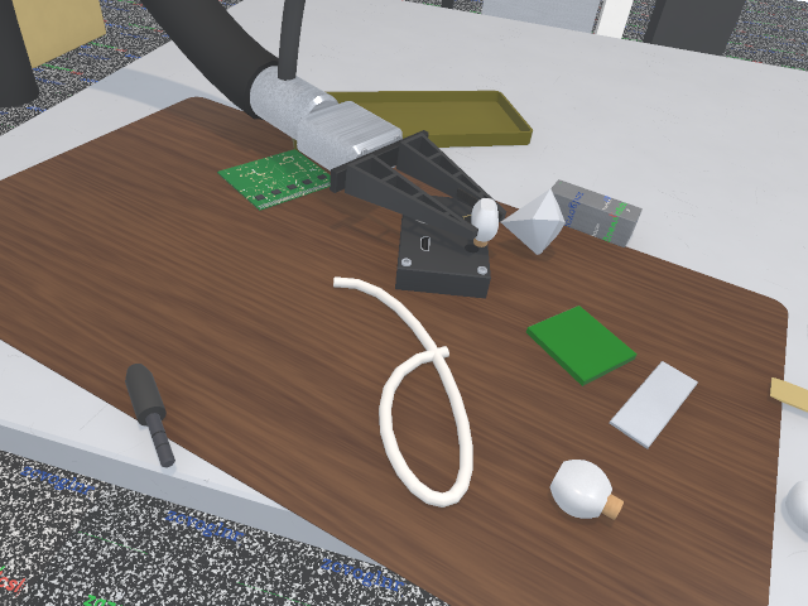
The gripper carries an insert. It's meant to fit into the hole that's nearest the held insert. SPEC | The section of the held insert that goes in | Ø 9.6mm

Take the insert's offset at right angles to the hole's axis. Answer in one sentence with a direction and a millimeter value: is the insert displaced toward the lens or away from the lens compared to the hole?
It is displaced 8 mm away from the lens.
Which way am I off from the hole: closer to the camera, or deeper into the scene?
Deeper into the scene.
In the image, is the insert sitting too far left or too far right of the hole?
Right
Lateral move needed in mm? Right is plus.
-5 mm
